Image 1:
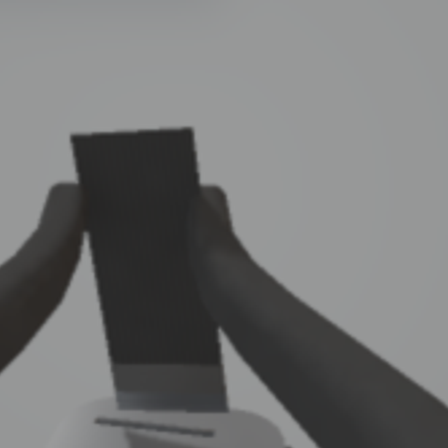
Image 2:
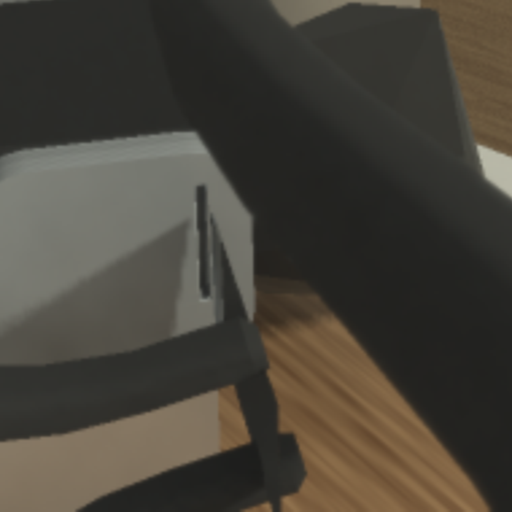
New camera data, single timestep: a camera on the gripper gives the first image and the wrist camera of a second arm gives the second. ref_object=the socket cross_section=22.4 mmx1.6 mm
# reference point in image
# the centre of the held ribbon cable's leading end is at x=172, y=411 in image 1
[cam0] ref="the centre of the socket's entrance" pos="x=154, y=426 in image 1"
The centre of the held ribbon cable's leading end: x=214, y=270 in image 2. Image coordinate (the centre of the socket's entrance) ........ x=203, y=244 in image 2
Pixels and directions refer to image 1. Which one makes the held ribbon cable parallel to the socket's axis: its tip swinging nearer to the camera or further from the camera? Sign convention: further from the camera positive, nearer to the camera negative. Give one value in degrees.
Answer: +1

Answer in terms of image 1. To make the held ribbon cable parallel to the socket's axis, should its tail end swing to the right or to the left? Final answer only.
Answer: Right

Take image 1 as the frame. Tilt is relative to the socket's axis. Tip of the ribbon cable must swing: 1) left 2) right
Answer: 1

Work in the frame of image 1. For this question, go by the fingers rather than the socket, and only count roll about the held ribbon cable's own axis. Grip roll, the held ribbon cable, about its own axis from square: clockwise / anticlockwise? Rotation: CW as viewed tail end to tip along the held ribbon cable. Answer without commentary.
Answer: Clockwise
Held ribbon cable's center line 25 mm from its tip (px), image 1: x=154, y=289
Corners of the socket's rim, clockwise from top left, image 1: x=98, y=417, x=214, y=431, x=213, y=436, x=95, y=422
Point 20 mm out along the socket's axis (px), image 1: x=150, y=332
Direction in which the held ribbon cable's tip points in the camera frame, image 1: [0.13, 0.93, 0.33]
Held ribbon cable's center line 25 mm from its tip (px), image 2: x=241, y=354
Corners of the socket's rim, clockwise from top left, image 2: x=195, y=187, x=205, y=185, x=210, y=299, x=200, y=300
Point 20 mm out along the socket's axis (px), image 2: x=224, y=318
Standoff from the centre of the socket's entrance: 3 mm
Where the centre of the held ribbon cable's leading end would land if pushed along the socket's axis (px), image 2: x=211, y=259
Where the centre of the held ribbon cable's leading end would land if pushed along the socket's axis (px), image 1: x=173, y=425

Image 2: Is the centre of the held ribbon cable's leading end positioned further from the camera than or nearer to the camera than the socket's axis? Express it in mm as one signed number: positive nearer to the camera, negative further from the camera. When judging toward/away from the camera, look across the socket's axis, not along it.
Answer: -3

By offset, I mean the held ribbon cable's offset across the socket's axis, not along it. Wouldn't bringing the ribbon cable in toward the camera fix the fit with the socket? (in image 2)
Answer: Yes
